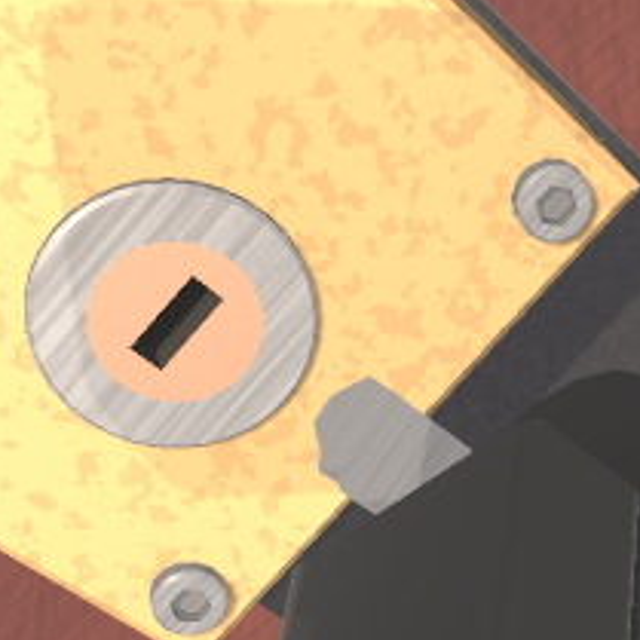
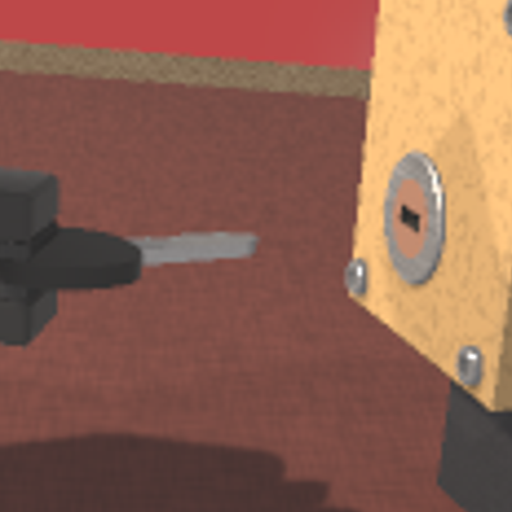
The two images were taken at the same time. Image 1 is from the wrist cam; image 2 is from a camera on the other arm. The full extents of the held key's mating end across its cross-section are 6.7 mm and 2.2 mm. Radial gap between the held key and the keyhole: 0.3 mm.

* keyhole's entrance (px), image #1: (176,323)
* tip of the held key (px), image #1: (336,418)
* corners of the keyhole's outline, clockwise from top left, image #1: (192,275), (224,299), (161,370), (128,348)
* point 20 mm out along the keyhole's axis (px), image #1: (211,444)
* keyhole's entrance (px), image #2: (410,218)
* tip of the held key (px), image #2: (253,242)
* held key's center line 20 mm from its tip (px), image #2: (137,251)
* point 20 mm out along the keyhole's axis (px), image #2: (295,220)
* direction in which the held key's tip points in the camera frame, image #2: [0.81, -0.20, 0.56]
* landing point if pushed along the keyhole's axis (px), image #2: (434,238)
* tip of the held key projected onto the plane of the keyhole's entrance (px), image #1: (262,237)
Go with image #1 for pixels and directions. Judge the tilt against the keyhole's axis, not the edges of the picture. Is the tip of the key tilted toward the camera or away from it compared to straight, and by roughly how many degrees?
Away from the camera, 8°
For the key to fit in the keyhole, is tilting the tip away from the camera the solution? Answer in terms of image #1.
No
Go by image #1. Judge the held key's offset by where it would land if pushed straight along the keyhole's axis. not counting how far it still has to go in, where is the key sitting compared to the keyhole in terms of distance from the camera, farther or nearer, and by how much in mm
nearer, 4.5 mm
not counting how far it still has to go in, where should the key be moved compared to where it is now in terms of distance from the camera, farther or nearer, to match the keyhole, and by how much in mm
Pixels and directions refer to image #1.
farther, 4.5 mm
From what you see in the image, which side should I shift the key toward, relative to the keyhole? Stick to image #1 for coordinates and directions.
The left
